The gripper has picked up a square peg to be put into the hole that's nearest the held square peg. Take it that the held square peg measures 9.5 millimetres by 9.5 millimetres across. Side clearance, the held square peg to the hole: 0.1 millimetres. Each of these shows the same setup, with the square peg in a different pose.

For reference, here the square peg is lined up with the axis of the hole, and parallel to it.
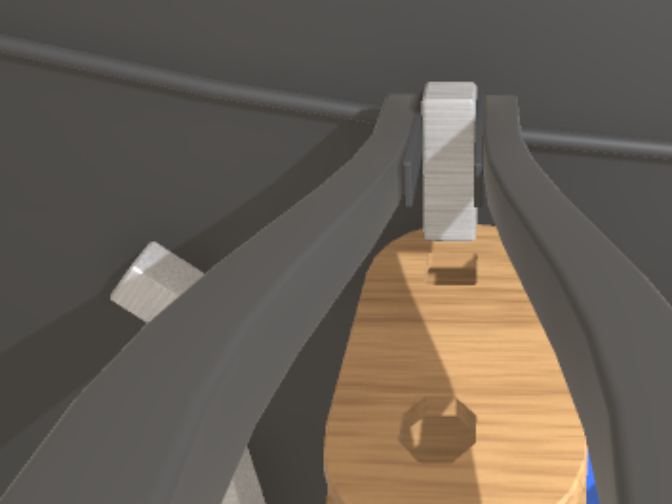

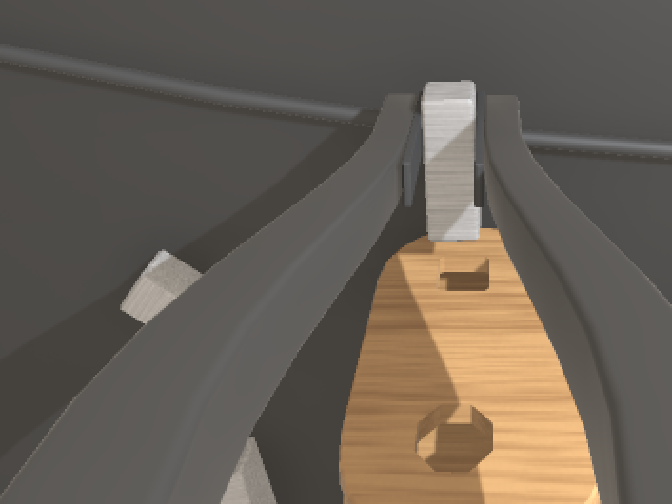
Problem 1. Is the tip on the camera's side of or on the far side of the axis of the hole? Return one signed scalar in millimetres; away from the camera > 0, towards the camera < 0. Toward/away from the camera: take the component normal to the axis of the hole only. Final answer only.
+1.0

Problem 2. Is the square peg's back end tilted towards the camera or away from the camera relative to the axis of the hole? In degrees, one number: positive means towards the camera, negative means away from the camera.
0.0

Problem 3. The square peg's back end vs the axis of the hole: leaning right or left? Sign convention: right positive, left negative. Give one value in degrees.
-1.2

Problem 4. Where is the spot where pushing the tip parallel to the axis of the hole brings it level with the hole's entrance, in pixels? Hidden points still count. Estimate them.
(456, 270)

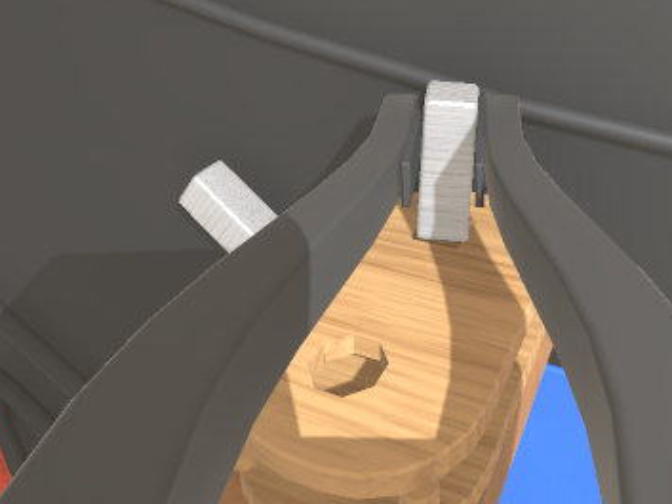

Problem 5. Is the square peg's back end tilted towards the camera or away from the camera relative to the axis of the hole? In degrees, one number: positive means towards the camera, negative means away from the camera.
+1.7

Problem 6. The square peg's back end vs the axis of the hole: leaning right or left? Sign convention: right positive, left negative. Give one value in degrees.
+4.0

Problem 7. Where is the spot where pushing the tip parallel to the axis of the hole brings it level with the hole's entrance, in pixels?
(443, 229)

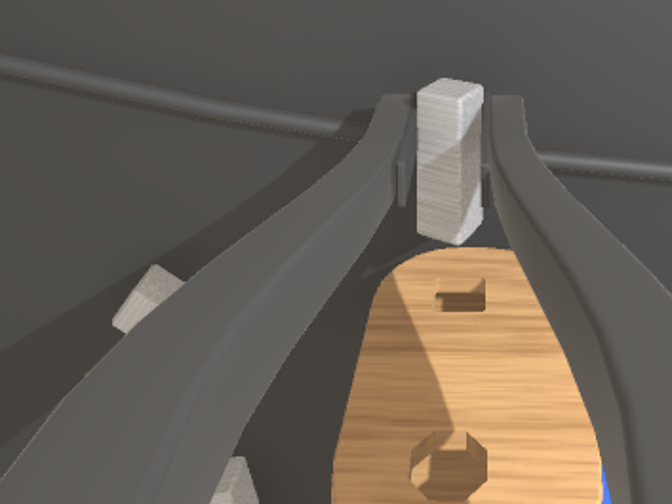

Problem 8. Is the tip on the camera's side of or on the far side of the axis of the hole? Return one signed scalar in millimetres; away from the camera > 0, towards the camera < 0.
+1.7

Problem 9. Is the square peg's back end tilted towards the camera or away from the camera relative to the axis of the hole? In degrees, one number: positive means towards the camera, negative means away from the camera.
-2.3

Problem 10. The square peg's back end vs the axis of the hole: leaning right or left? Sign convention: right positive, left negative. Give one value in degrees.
+0.8

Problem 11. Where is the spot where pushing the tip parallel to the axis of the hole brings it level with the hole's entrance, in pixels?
(450, 288)

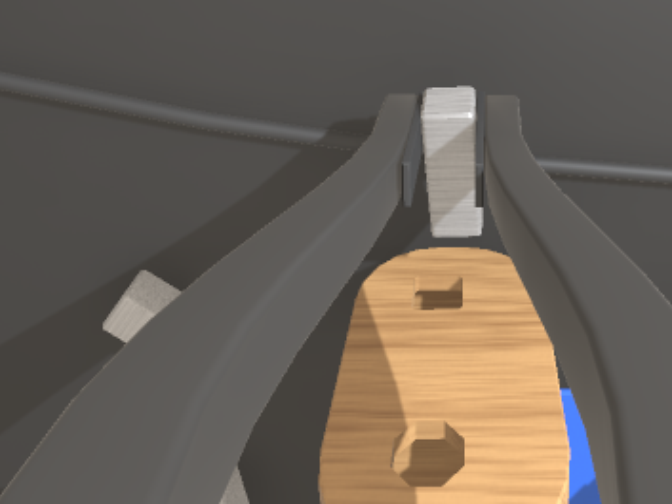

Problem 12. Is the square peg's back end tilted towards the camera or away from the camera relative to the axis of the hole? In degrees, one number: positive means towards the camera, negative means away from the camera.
+10.3

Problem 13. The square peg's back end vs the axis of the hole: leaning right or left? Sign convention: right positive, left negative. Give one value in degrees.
-3.5

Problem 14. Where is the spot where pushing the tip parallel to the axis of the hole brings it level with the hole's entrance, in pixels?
(458, 291)
